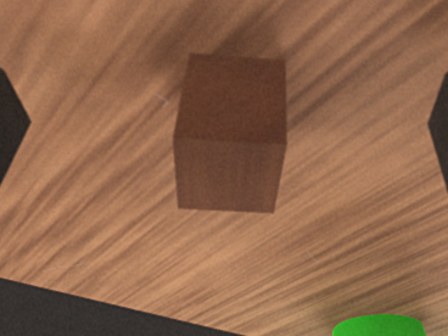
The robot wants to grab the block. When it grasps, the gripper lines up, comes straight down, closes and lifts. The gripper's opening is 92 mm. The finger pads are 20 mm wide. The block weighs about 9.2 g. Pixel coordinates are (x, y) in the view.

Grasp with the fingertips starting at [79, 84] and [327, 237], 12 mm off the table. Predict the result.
It slips out as the fingers close.
